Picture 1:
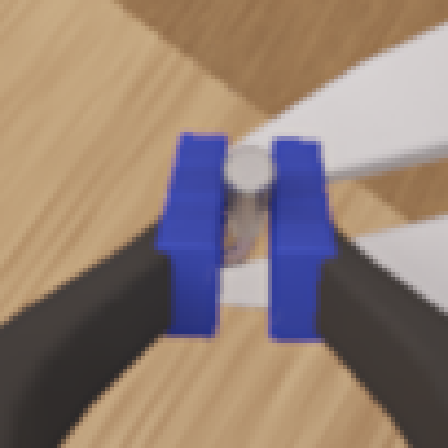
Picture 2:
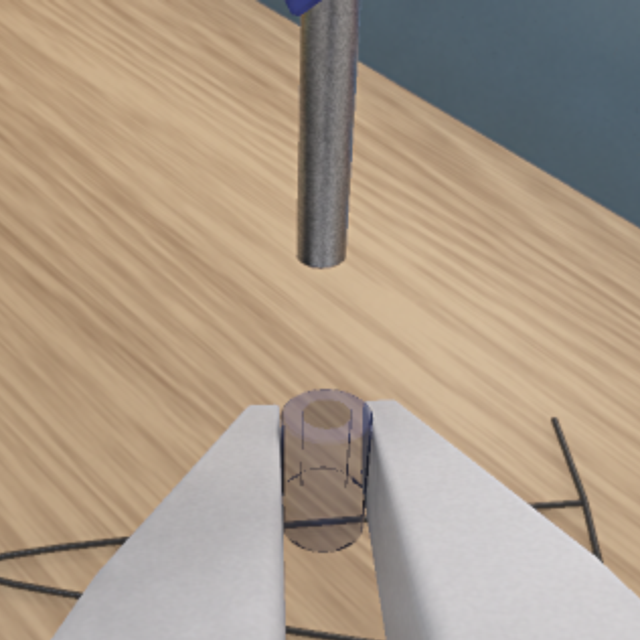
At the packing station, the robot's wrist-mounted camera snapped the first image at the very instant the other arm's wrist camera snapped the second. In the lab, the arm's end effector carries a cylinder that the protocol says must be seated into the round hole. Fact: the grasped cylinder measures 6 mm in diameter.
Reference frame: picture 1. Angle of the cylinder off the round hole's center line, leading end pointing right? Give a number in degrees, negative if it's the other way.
2
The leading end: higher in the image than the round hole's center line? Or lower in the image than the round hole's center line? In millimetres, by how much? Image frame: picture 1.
Lower, 1.0 mm
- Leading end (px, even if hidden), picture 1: (246, 223)
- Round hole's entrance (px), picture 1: (222, 231)
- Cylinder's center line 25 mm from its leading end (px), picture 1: (247, 206)
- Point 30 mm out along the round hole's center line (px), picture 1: (225, 215)
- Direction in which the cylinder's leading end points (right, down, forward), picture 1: [-0.05, 0.27, 0.96]
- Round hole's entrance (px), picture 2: (326, 413)
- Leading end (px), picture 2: (320, 259)
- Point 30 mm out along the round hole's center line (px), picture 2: (335, 212)
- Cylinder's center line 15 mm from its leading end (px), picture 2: (326, 128)
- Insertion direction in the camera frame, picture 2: [0.03, 0.75, 0.66]
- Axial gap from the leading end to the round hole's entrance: 25.7 mm
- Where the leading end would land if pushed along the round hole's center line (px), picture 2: (315, 429)
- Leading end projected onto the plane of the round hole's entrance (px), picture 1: (242, 236)
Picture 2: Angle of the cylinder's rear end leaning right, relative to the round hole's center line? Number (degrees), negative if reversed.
0
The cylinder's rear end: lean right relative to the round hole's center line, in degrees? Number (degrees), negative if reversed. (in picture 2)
0
